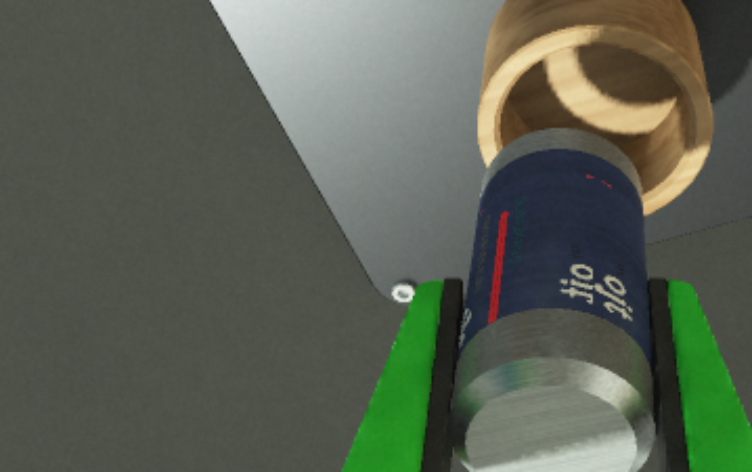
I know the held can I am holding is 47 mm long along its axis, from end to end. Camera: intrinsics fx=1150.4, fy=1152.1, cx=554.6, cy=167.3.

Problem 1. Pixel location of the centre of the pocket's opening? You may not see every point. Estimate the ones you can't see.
(595, 132)
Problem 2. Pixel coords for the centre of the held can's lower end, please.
(562, 187)
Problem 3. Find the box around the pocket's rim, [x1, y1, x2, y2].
[499, 47, 690, 209]
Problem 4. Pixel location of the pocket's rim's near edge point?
(594, 47)
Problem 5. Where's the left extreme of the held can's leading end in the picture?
(497, 187)
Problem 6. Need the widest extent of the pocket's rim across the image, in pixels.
191 px
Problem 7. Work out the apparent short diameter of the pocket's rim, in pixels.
161 px
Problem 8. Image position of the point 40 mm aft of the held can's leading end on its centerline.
(552, 397)
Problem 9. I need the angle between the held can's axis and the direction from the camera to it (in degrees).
35.5°
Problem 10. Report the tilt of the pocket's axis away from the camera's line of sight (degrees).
32.3°
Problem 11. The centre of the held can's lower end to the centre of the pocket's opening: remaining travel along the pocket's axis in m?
0.012 m
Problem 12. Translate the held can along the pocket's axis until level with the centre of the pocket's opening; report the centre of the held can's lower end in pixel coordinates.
(562, 140)
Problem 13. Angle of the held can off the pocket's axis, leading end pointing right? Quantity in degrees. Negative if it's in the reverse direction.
1.3
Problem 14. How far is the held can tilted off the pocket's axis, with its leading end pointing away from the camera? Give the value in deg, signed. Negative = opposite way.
-0.4
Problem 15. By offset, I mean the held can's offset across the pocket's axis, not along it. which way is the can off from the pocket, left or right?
left
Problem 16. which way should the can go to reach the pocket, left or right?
right
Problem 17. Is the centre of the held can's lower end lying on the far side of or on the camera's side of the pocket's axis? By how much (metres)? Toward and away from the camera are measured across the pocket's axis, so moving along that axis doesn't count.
Far side, 0.001 m
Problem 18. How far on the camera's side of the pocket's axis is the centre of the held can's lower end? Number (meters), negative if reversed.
-0.001
